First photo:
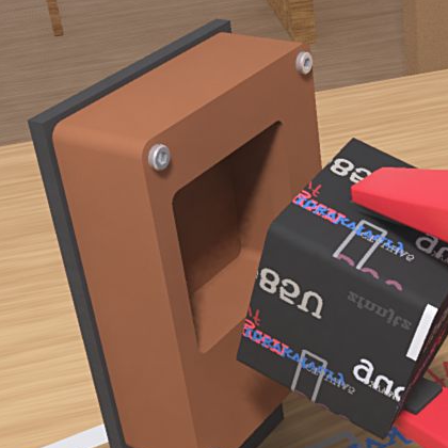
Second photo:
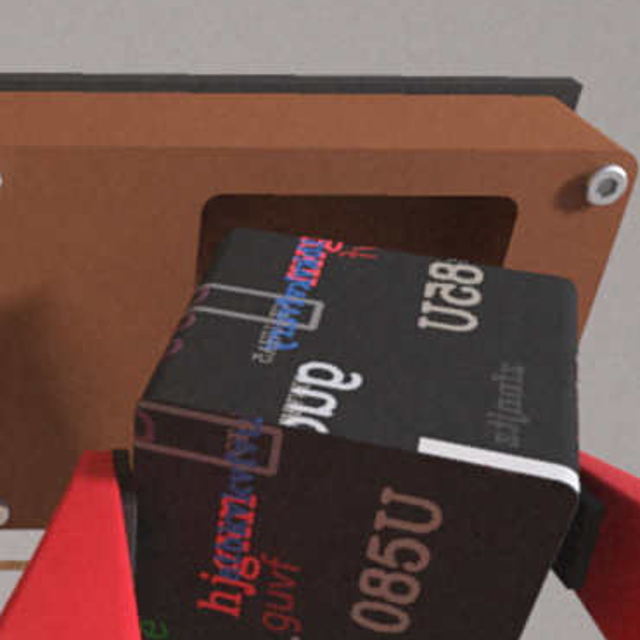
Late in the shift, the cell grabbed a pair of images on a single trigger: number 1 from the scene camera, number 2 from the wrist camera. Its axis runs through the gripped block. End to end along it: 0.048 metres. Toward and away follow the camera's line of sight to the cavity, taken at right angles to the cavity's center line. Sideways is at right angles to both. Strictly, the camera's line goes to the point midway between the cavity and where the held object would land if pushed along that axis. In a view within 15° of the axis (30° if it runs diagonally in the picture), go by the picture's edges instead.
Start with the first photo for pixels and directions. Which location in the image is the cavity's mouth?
[241, 235]
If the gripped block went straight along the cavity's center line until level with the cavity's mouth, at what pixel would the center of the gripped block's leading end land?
[241, 234]
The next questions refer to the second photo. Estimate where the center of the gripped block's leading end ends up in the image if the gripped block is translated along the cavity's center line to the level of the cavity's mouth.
[338, 338]
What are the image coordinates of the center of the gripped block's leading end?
[363, 392]
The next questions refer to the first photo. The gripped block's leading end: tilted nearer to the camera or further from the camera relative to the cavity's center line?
nearer
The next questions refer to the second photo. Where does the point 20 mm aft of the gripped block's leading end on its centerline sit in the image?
[345, 464]
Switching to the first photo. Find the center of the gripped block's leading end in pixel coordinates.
[295, 247]
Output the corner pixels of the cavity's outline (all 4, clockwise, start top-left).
[170, 195], [282, 117], [299, 267], [199, 358]
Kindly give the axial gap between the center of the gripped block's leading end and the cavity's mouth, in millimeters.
19
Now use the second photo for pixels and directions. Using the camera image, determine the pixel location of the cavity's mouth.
[336, 337]
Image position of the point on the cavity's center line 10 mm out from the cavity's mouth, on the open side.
[348, 365]
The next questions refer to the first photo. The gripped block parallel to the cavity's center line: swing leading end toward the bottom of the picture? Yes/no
yes
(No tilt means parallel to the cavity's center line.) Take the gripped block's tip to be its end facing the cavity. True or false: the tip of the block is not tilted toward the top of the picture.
False
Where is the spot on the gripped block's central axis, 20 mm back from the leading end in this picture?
[356, 279]
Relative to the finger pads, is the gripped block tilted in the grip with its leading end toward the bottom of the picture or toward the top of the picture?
up
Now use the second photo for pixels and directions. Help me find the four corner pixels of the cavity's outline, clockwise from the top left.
[202, 193], [523, 196], [448, 459], [177, 457]
